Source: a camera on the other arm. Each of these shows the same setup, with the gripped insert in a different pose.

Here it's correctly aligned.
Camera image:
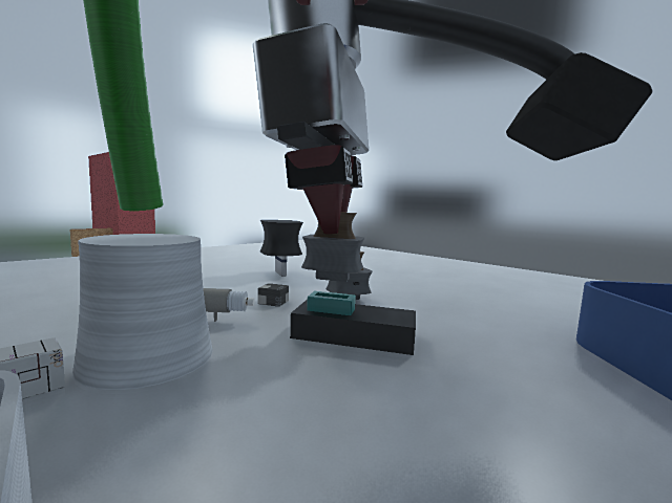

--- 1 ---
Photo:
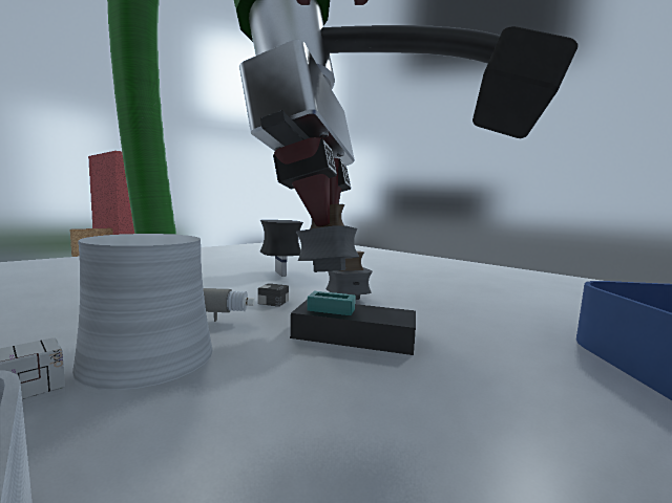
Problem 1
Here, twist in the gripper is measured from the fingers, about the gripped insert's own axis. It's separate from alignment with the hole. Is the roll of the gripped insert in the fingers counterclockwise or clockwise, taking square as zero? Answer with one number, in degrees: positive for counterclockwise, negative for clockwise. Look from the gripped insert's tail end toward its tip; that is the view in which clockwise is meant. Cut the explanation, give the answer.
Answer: -10
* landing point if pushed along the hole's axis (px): (328, 292)

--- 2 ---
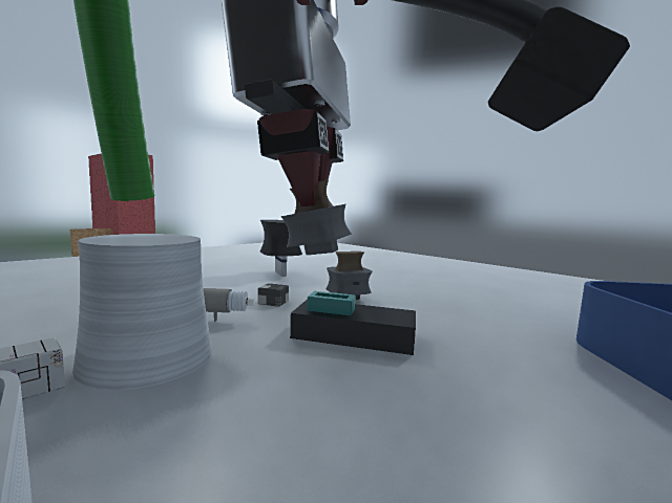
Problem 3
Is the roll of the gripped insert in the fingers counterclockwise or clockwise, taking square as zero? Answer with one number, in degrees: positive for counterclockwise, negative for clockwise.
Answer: -18
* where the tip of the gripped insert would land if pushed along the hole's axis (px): (320, 295)

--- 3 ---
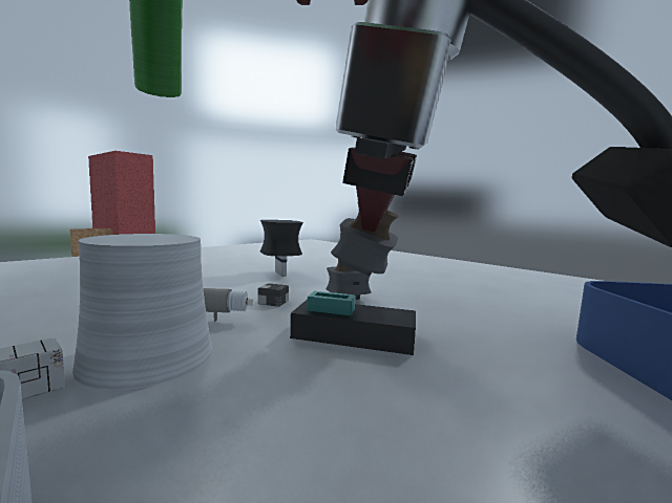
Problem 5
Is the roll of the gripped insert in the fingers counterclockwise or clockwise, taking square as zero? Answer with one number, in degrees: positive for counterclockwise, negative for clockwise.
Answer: 0
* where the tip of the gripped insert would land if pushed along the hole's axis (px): (354, 292)

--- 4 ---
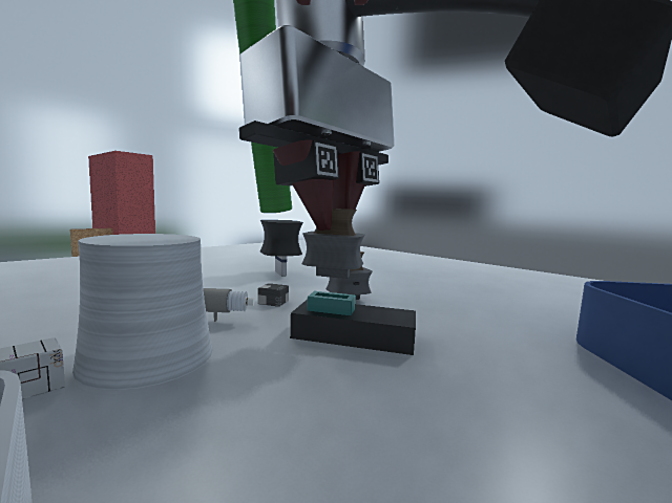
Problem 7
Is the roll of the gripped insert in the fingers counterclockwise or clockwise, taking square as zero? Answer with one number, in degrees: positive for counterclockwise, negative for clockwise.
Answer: 27
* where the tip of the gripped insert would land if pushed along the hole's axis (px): (331, 295)

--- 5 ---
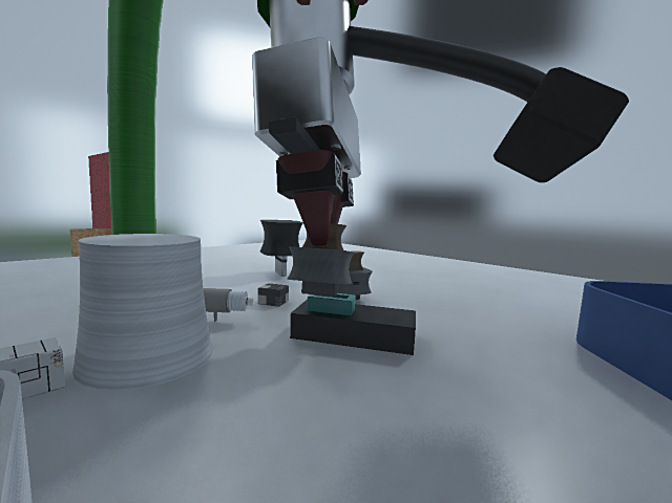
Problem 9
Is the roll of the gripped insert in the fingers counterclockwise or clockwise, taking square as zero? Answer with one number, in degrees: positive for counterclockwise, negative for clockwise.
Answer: 0
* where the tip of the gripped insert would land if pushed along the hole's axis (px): (318, 300)

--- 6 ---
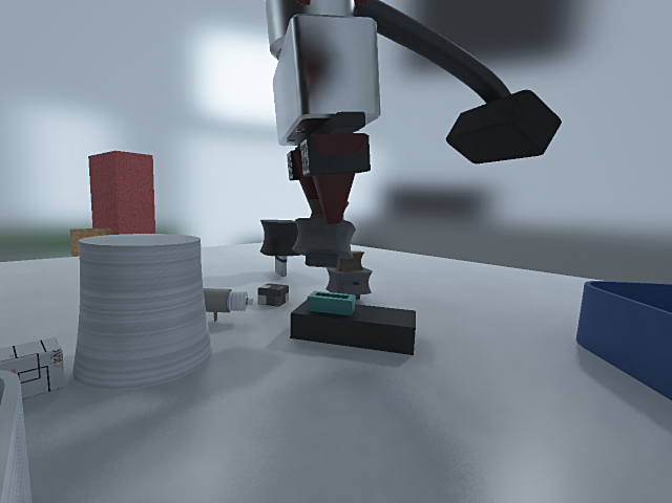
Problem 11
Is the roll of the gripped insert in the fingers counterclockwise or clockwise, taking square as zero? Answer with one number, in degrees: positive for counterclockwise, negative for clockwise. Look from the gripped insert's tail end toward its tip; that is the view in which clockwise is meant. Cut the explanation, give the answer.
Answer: -30
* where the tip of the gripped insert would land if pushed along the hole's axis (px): (320, 295)

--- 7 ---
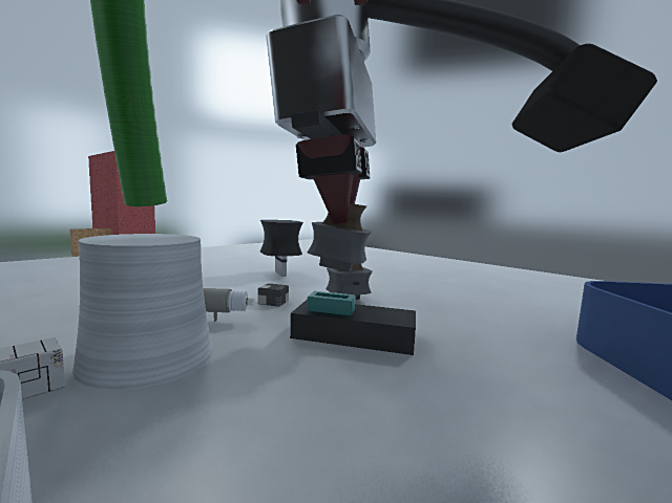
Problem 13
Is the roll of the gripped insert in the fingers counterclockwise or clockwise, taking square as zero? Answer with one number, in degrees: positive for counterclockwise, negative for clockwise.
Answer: 0
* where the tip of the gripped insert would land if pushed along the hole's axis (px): (334, 293)
